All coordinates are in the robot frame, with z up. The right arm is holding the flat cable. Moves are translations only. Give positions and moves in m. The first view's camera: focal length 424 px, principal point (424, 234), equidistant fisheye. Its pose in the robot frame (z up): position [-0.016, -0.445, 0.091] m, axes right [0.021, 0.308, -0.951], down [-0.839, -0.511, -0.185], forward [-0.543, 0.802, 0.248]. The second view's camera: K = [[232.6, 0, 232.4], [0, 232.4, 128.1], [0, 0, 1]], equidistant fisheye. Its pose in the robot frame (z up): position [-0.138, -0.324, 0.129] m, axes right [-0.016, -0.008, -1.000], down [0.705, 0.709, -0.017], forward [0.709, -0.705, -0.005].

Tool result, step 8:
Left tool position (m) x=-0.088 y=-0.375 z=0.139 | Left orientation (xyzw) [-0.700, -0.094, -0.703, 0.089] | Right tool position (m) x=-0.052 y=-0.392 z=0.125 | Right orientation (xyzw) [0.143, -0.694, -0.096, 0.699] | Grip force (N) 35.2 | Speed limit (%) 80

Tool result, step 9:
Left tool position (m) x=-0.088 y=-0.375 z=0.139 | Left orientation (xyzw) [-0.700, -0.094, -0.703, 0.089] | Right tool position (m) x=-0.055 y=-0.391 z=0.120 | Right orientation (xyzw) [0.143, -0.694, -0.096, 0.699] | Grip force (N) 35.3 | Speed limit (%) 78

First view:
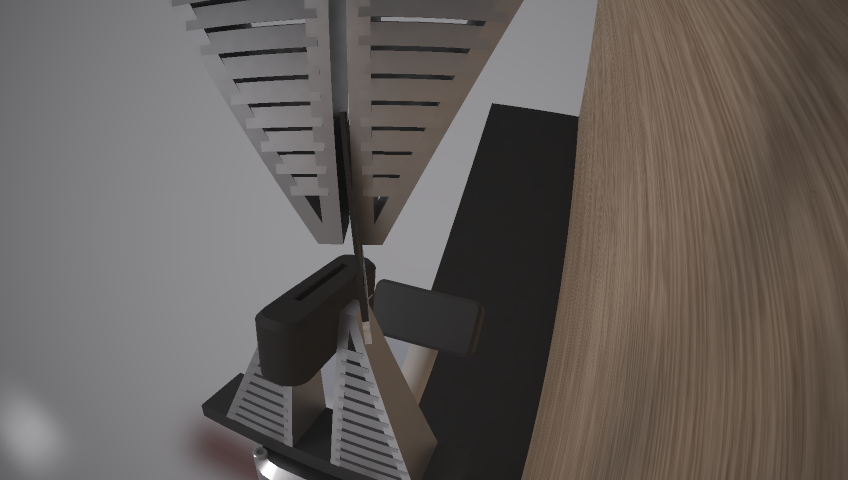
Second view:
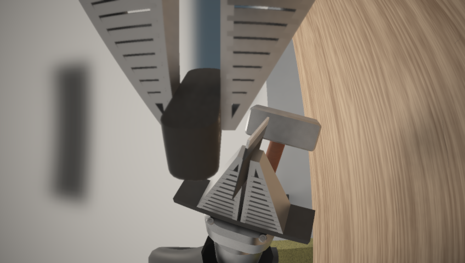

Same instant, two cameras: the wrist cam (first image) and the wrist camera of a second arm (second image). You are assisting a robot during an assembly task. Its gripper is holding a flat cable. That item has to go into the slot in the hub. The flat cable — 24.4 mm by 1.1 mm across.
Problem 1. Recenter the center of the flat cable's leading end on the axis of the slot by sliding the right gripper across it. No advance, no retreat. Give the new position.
x=-0.061 y=-0.368 z=0.143
